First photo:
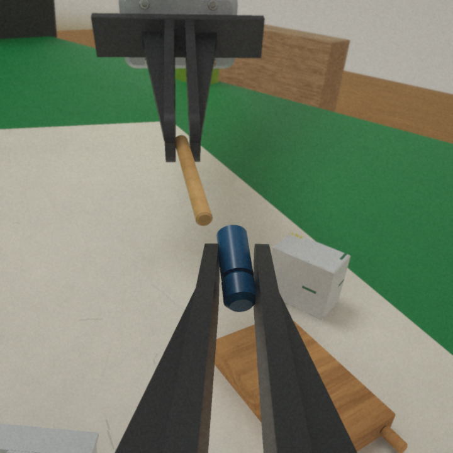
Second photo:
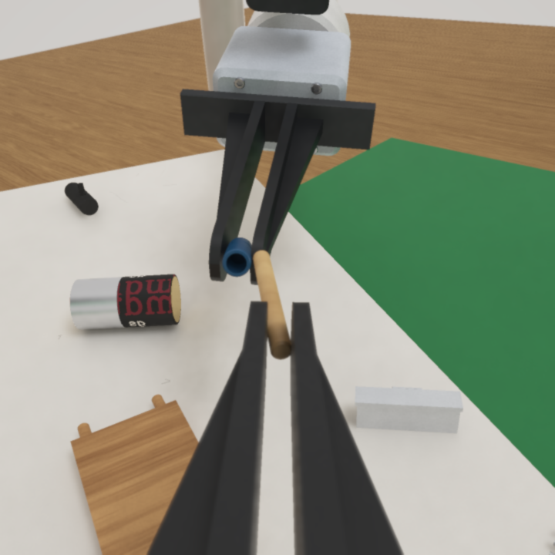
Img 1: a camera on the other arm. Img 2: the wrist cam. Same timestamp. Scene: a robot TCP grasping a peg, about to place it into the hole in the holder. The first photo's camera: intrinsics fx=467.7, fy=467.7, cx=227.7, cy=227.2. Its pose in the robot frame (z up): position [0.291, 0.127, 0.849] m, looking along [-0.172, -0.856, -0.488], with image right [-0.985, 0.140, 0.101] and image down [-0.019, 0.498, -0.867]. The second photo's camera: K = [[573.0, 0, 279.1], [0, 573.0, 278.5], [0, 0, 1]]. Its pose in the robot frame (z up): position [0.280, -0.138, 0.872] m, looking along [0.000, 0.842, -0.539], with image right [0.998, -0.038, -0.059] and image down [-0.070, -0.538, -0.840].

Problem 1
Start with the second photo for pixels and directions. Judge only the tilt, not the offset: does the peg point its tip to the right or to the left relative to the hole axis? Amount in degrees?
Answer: 6° left

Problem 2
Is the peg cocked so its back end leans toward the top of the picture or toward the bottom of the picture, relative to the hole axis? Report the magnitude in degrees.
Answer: 13° down

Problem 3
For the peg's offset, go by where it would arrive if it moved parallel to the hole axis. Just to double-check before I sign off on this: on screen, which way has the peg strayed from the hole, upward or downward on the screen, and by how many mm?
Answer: Upward, 3 mm

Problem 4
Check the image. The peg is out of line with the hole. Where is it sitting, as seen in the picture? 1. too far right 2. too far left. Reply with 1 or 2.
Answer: 1

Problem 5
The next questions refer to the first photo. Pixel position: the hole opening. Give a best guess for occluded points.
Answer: (231, 233)

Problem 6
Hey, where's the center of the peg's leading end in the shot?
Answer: (204, 220)

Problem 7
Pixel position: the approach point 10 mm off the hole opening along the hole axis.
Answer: (228, 208)

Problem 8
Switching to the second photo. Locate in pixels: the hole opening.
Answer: (236, 263)

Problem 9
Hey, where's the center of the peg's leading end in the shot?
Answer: (261, 257)

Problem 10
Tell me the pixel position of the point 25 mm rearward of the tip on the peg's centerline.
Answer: (269, 295)

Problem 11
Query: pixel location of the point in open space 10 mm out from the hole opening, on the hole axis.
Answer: (234, 270)

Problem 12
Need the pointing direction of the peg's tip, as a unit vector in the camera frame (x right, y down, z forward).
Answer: [-0.12, -0.44, 0.89]

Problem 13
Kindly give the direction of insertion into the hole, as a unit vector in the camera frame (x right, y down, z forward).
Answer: [-0.02, -0.23, 0.97]

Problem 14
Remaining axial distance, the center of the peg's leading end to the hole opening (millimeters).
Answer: 3 mm

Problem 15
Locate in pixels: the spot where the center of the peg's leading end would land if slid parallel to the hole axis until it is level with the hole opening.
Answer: (261, 255)

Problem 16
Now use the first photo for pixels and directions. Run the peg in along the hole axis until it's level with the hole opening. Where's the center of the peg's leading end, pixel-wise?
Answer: (205, 228)
